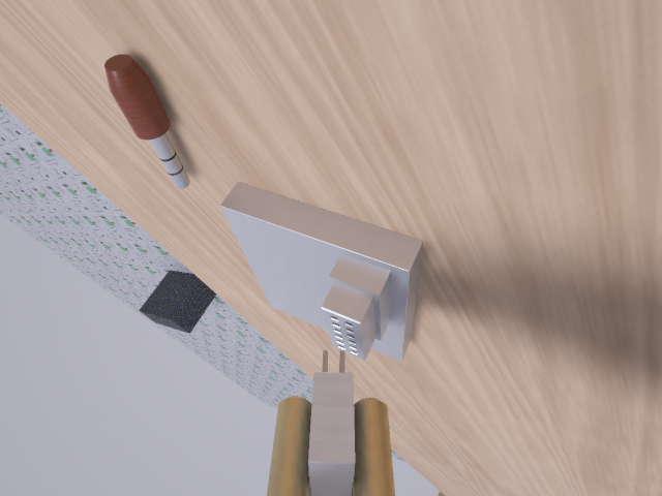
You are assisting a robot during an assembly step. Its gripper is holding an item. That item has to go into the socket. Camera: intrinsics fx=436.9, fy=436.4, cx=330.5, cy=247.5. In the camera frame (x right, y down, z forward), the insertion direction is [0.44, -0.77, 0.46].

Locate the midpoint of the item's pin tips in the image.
[333, 377]
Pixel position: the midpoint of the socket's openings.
[344, 336]
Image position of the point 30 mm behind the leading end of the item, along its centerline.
[331, 472]
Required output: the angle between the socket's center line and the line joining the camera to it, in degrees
72°
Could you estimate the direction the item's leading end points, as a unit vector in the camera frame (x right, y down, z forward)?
[0.02, -0.61, 0.79]
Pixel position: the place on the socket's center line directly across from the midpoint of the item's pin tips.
[325, 375]
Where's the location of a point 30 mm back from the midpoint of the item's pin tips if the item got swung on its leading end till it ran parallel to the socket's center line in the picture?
[288, 471]
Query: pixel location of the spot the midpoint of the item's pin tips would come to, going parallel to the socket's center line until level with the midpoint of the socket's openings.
[352, 338]
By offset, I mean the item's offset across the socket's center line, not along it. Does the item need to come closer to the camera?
No.
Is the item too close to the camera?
Yes.
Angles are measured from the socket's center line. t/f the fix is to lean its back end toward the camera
false
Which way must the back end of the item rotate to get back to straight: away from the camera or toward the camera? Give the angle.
Away from the camera, 26°
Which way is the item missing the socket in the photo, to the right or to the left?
It's missing it to the right.
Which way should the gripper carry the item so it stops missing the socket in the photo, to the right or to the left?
It should carry it to the left.
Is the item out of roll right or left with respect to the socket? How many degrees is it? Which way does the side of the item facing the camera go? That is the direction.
Right, 2°
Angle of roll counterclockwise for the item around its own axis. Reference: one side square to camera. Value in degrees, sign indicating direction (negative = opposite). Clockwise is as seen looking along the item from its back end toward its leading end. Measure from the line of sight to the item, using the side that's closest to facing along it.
0
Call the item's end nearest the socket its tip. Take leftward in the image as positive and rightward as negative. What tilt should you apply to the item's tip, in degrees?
-20°
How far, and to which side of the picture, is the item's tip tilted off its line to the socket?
20° to the left
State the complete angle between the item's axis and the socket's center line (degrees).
32°
